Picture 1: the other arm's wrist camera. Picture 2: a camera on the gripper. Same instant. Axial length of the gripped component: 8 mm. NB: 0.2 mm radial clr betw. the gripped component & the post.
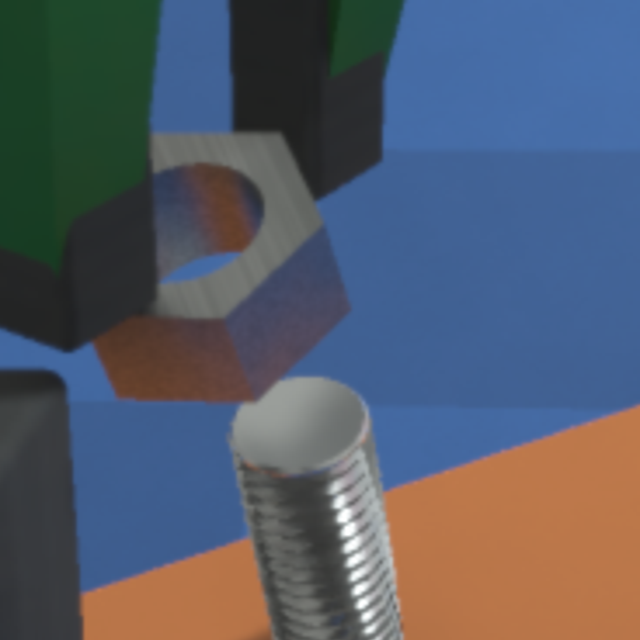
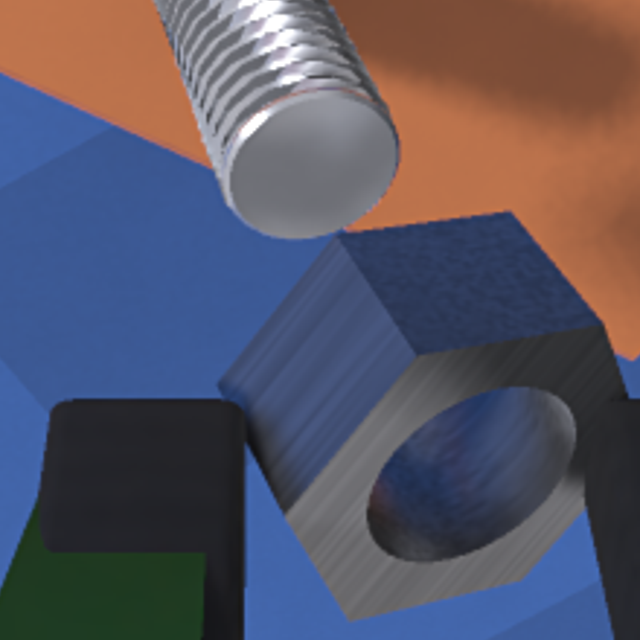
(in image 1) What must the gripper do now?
Tilt the gripped component's tail end 6° right and 5° away from the camera, pivoting on its leading end. Shift the gripped component 3.9 mm right and 1.9 mm towards the camera. Then guide it straight on.
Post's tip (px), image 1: (298, 421)
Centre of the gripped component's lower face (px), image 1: (217, 310)
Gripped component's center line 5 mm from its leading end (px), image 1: (197, 259)
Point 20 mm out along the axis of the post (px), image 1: (256, 193)
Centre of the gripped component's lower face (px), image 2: (390, 350)
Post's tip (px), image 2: (314, 169)
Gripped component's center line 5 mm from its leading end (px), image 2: (437, 422)
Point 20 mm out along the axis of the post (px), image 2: (440, 452)
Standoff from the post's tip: 9.6 mm
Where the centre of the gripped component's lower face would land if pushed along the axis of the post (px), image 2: (336, 227)
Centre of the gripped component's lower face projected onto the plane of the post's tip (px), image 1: (239, 414)
